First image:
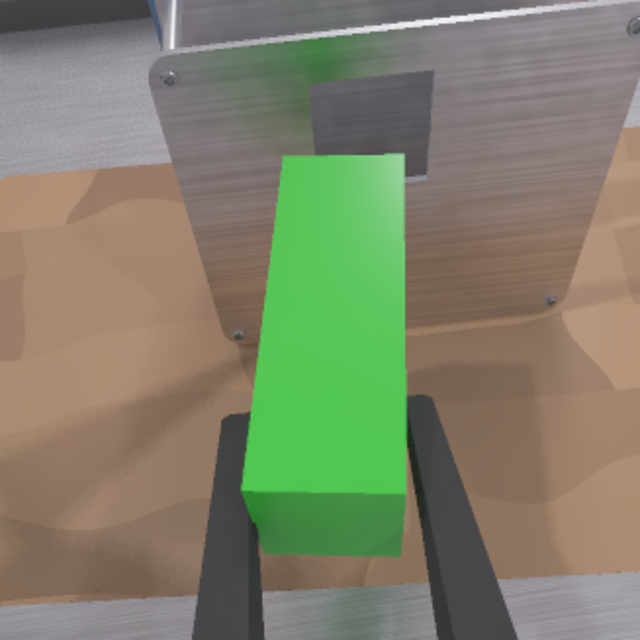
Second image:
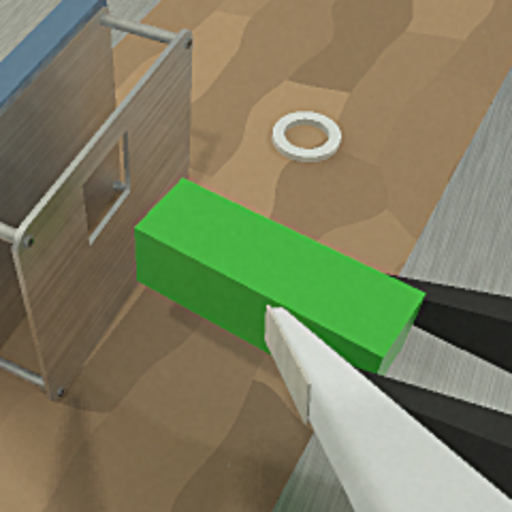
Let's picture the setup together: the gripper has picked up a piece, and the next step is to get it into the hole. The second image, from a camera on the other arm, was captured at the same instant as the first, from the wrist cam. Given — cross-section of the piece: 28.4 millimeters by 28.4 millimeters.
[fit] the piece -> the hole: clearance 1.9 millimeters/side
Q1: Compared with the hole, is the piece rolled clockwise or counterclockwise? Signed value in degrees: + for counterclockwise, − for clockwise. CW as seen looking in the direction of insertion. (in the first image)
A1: 0

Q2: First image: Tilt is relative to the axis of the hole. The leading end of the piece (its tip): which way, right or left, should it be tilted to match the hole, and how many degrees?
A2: Left, 8°

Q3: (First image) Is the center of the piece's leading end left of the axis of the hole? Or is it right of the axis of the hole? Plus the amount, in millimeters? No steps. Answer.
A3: left, 10 mm

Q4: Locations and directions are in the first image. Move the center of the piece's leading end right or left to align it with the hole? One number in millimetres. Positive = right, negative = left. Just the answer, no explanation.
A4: 10
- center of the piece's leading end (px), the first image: [345, 205]
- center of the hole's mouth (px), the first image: [372, 135]
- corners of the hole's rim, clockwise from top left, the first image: [308, 84], [435, 69], [427, 180], [318, 192]
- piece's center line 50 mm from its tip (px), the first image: [336, 363]
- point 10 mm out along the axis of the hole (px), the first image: [376, 159]
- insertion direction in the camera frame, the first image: [-0.09, -0.87, 0.49]
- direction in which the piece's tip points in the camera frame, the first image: [0.05, -0.87, 0.49]
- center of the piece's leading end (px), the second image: [159, 230]
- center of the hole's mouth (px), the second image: [108, 188]
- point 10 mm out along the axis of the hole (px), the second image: [131, 197]
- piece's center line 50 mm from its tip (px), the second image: [283, 294]
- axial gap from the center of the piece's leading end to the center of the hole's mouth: 27 mm
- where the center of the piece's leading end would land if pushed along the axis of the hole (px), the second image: [94, 205]
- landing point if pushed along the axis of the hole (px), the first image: [335, 139]

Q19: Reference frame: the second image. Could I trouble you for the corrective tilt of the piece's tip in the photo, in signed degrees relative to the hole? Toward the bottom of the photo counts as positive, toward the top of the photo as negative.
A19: +6°

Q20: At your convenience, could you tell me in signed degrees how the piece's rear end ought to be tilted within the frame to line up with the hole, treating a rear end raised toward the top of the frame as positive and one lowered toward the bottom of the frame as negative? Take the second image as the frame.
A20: +6°
